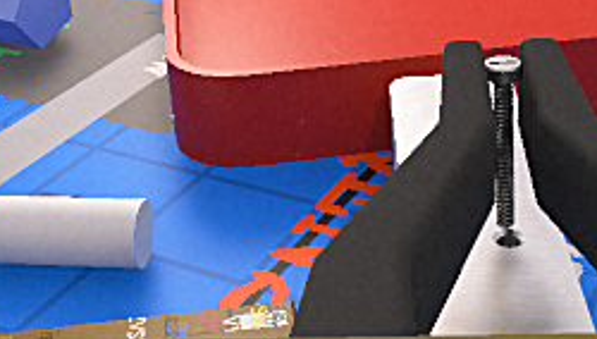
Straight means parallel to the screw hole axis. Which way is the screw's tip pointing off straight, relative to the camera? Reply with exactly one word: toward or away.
toward

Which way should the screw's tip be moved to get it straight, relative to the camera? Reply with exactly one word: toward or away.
away

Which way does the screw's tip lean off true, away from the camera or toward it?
Toward

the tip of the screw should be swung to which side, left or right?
left

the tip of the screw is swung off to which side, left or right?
right
